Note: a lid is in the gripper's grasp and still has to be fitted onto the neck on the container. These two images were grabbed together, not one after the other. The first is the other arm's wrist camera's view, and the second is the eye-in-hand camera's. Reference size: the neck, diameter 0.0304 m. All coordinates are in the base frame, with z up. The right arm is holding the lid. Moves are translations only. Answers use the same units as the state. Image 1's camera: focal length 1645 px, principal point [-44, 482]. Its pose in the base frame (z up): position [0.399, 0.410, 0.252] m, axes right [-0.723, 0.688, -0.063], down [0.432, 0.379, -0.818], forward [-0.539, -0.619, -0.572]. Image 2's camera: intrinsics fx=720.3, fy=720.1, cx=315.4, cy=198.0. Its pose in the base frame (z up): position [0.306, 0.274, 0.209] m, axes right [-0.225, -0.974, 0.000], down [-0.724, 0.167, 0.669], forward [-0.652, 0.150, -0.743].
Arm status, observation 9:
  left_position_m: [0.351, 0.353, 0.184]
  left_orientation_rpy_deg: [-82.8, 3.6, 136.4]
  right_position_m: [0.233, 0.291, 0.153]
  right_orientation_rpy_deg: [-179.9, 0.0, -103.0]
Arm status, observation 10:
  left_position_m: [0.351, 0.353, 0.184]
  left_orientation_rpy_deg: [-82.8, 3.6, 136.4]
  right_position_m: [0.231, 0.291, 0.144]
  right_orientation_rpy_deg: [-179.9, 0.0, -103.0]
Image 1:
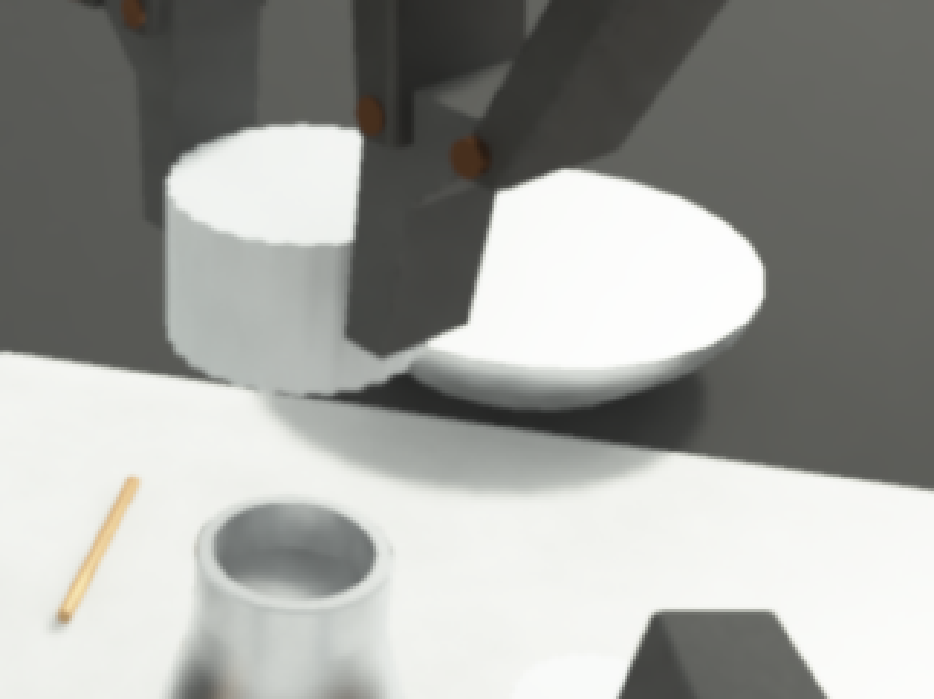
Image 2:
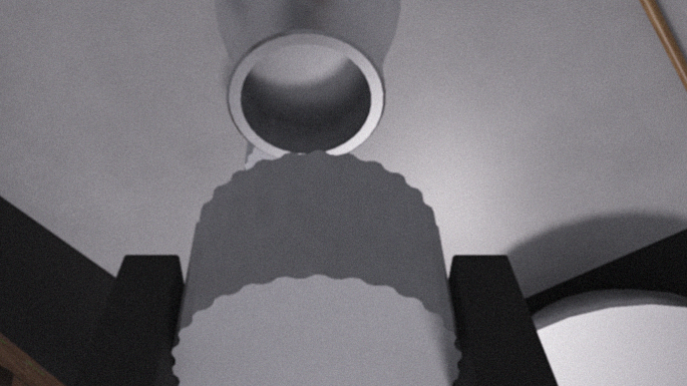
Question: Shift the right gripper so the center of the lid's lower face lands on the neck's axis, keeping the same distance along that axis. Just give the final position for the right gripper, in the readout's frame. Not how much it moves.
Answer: [0.231, 0.293, 0.144]
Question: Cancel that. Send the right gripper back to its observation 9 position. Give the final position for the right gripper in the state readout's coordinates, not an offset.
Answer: [0.233, 0.291, 0.153]
